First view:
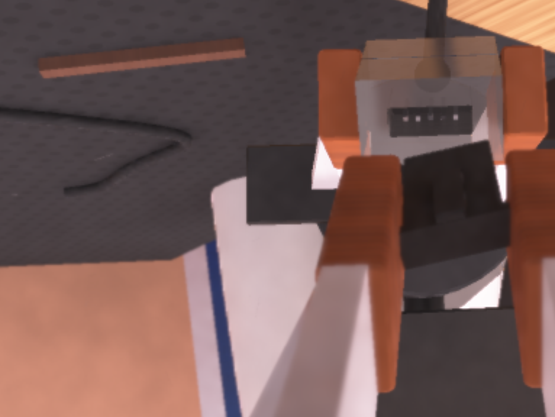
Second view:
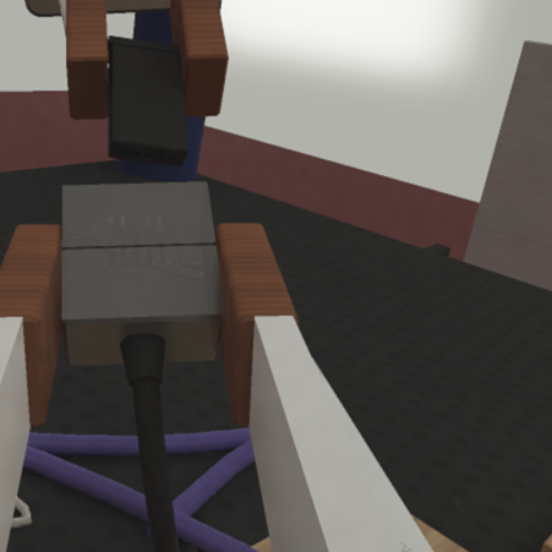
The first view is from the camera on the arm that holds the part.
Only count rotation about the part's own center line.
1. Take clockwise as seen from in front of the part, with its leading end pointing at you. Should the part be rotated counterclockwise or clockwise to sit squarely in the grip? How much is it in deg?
10.8° counterclockwise
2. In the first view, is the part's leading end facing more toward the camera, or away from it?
away
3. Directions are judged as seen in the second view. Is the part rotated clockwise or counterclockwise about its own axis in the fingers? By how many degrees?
10.8° clockwise
